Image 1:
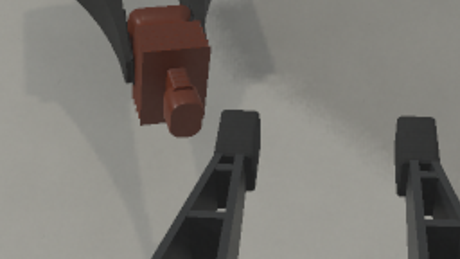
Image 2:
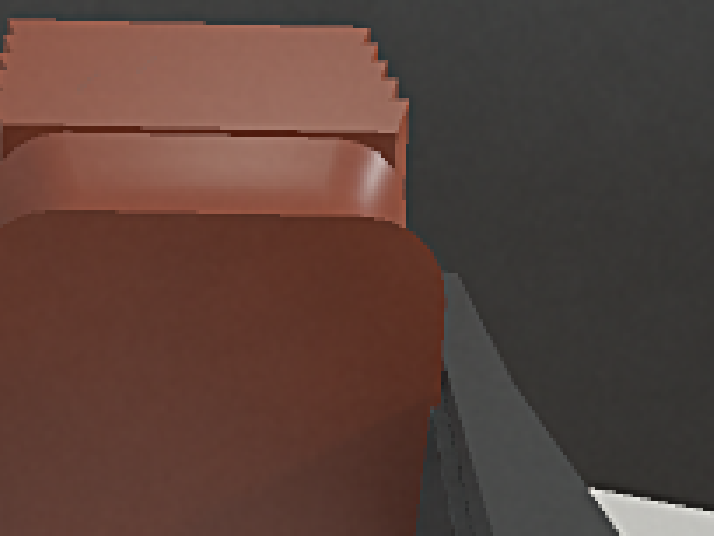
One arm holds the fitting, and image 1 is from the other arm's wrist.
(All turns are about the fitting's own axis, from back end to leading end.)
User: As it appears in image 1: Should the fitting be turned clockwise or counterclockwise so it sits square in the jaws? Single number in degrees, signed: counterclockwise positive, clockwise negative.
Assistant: 3.4
